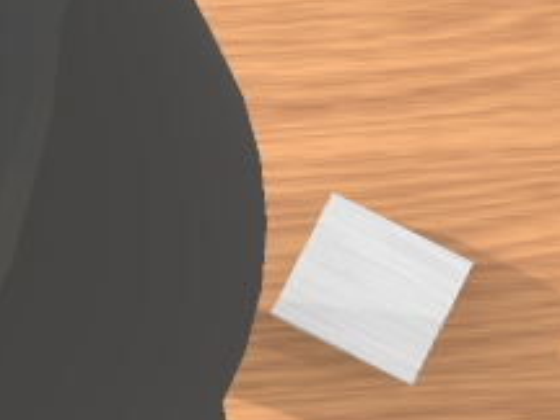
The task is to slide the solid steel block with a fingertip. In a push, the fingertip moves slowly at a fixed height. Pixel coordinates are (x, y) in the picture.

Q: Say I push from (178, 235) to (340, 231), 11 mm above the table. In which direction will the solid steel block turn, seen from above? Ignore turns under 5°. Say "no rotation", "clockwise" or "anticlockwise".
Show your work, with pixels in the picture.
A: In the picture, it goes mostly right.
The center of mass is at (373, 292).
The push's line passes above the center of mass.
Pushing right, above the center of mass, turns it clockwise.
Answer: clockwise
